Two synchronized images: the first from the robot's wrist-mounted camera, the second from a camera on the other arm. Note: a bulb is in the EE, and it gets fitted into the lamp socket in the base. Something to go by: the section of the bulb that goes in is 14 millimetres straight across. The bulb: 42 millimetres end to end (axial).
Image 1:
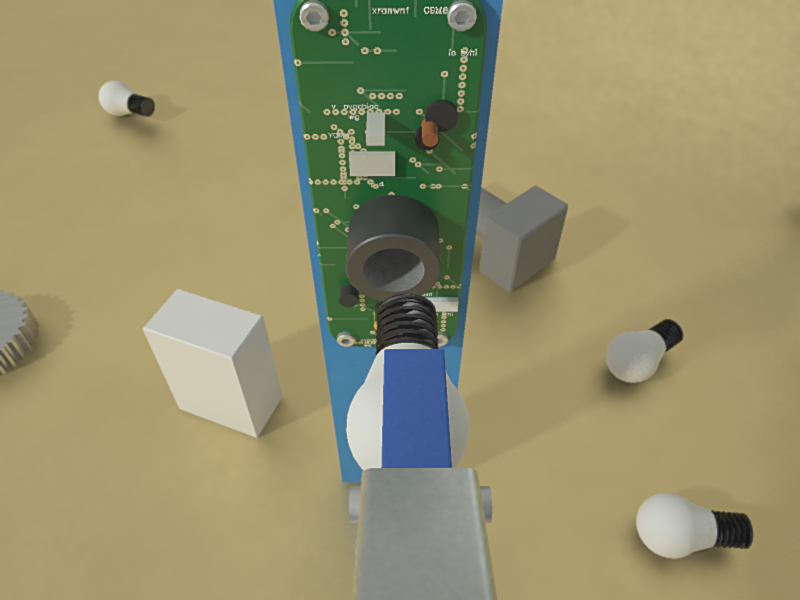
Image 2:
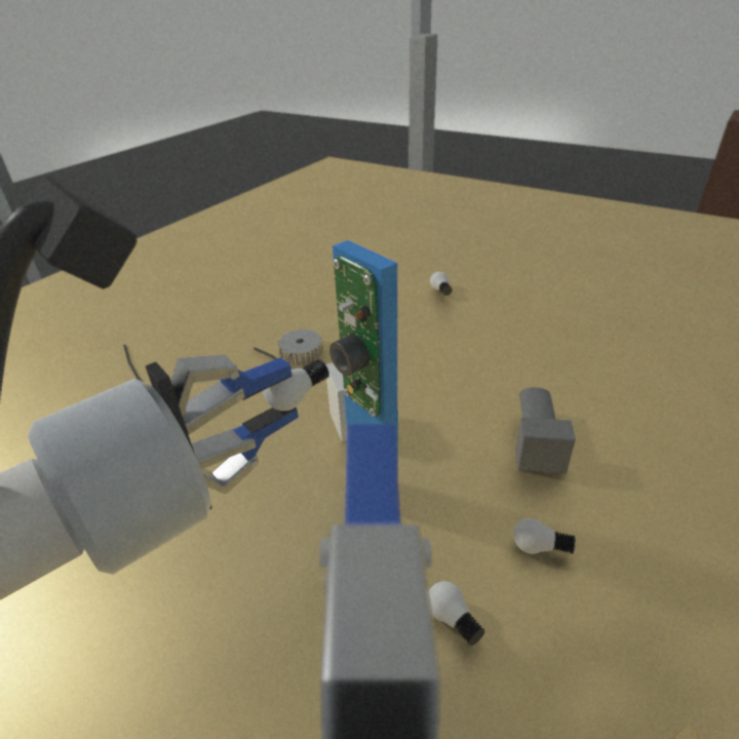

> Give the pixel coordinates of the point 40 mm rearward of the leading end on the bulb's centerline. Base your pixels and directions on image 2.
(268, 398)

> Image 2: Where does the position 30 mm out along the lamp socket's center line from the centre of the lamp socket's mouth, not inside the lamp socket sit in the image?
(301, 378)

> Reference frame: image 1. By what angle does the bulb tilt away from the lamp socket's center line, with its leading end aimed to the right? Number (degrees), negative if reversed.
0

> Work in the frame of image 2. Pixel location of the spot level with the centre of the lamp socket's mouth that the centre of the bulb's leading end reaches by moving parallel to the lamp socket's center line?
(342, 358)

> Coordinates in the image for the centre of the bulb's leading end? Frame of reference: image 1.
(406, 311)

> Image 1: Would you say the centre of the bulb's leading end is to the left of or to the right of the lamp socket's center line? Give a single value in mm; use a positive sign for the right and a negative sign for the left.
3.1

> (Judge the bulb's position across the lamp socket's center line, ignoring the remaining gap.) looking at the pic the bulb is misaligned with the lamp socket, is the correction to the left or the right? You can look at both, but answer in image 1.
to the left

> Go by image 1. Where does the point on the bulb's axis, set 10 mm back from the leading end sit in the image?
(407, 346)

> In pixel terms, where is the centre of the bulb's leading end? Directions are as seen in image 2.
(323, 368)

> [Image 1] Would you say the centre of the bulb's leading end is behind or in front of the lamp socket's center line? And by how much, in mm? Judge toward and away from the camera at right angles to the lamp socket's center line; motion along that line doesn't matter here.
In front, 2.4 mm

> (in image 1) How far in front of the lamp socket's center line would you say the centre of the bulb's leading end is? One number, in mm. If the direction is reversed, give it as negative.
2.4

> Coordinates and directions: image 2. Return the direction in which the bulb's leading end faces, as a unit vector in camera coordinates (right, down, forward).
[0.77, -0.44, 0.46]

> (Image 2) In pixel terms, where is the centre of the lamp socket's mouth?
(340, 359)

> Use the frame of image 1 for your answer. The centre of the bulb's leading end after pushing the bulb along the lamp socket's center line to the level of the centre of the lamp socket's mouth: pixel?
(406, 264)

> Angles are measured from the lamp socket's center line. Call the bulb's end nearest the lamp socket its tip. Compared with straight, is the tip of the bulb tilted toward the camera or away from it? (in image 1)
The tip is tilted 2° toward the camera.

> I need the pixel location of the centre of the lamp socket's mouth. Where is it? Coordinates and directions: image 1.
(393, 270)

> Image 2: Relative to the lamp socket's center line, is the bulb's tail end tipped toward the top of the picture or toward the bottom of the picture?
Down
